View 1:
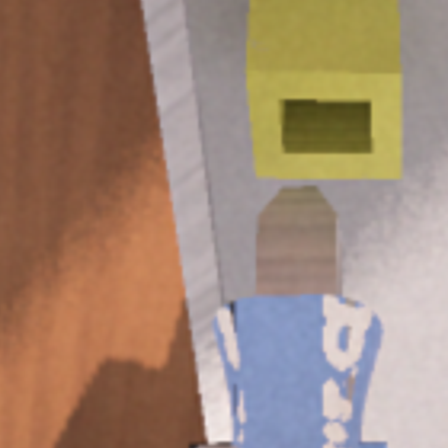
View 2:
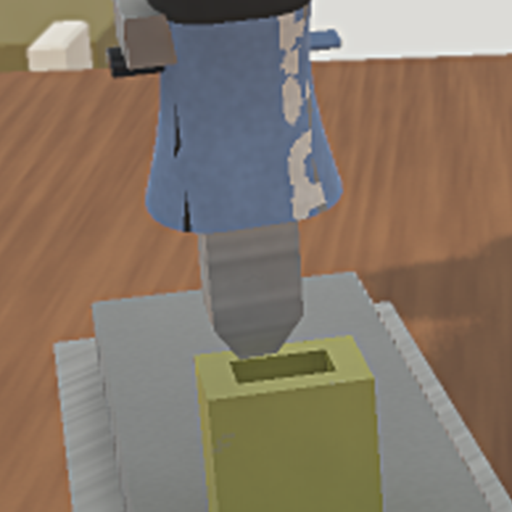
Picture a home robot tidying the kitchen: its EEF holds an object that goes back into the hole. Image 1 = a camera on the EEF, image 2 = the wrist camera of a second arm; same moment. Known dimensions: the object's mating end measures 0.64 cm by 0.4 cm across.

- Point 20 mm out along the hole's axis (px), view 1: (324, 293)
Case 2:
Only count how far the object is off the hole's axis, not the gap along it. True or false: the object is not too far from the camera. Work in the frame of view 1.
False
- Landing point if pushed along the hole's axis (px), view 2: (259, 389)
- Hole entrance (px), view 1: (326, 127)
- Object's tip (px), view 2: (256, 350)
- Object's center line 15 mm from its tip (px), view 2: (243, 170)
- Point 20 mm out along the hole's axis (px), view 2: (261, 107)
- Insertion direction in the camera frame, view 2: [0.02, 0.95, 0.31]
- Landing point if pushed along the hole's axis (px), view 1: (301, 169)
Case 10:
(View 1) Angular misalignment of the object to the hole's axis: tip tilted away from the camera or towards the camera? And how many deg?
14.3° towards
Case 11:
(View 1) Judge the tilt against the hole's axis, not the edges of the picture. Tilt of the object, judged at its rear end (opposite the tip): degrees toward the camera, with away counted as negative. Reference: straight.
-14.3°
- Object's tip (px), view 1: (301, 193)
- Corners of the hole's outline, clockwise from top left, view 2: (229, 361), (325, 349), (336, 371), (237, 384)
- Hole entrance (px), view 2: (282, 366)
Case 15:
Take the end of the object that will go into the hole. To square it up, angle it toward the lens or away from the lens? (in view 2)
Toward the lens
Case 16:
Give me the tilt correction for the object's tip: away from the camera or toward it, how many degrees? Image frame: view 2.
Toward the camera, 14.3°
